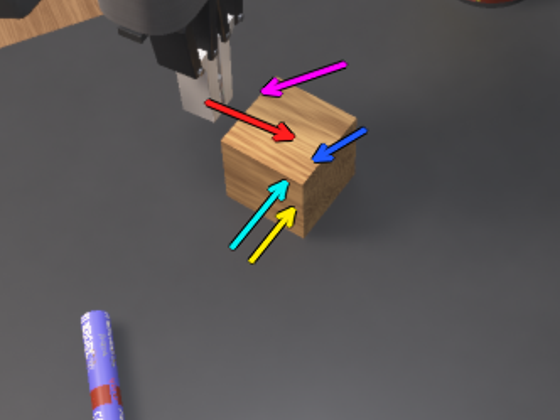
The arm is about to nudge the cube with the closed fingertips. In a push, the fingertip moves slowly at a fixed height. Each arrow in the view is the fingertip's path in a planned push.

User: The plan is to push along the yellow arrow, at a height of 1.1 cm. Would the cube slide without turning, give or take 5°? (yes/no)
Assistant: no
